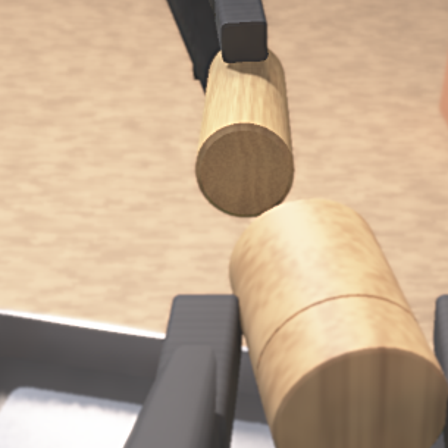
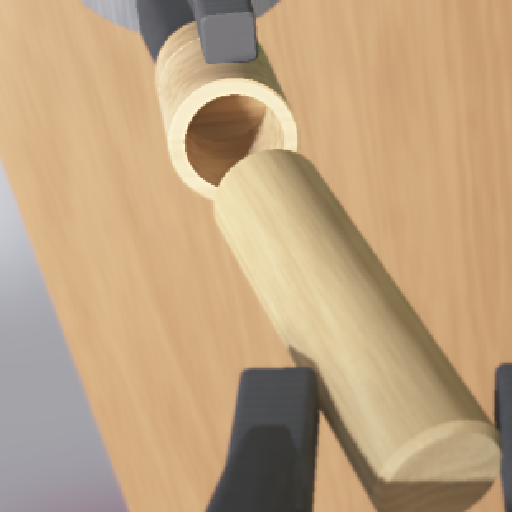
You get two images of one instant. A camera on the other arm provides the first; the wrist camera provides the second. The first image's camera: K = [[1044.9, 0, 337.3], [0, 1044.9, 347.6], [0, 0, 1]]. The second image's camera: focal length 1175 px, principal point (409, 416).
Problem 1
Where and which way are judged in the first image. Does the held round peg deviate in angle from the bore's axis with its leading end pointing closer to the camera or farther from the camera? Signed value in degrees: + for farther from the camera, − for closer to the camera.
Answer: -12
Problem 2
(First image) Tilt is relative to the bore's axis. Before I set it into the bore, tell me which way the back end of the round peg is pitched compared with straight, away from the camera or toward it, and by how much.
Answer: Away from the camera by 12°
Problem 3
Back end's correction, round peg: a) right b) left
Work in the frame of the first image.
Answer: b
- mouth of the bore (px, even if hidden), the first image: (303, 264)
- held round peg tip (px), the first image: (245, 173)
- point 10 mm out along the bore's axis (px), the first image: (290, 228)
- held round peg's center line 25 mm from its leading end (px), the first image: (246, 129)
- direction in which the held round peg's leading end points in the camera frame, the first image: [0.07, 0.48, -0.87]
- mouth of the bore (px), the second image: (235, 143)
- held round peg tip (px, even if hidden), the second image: (266, 196)
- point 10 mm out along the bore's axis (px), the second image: (242, 165)
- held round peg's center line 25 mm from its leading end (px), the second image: (325, 291)
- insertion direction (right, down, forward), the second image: [-0.24, -0.56, 0.79]
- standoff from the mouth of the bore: 31.0 mm
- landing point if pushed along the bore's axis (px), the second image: (240, 122)
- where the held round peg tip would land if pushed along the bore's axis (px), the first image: (279, 274)
